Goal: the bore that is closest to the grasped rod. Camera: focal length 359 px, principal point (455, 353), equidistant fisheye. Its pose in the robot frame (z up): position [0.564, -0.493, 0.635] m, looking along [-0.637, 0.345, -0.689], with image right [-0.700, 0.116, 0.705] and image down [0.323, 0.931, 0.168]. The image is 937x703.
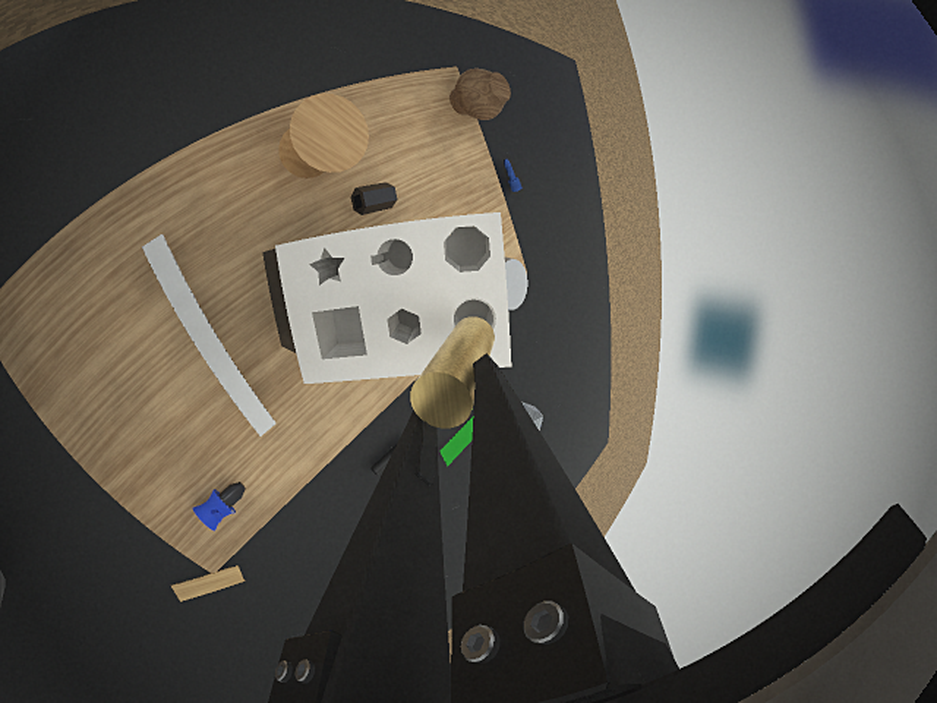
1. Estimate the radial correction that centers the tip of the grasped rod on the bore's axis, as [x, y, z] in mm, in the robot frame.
[-0.8, -3.6, 0.7]
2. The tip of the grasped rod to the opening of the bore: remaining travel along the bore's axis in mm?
Unclear from nearly end-on: roughly 4 to 24 mm. A side view would help.
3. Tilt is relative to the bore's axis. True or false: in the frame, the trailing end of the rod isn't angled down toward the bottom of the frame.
False
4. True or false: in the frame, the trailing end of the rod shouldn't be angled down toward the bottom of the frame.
True
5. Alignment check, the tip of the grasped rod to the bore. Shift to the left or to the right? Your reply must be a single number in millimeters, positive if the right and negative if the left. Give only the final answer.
+1
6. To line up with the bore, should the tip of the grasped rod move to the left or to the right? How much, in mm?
1 mm right
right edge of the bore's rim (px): (493, 319)
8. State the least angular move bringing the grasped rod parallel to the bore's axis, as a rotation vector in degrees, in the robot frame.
[0, -11, 0]
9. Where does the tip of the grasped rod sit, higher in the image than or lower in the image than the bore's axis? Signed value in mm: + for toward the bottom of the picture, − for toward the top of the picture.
+4
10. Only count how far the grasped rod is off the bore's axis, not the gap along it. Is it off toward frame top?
No
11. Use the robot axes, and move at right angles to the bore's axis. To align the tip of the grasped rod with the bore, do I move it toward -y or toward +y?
-y
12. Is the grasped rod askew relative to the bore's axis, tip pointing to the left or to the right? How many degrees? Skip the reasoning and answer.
11° right
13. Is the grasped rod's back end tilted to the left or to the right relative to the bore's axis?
left
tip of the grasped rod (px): (473, 337)
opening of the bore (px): (473, 319)
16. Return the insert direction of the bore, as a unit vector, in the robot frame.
[-0.72, 0.01, -0.70]
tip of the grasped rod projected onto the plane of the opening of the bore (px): (472, 326)
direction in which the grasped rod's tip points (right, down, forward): [0.21, -0.36, 0.91]
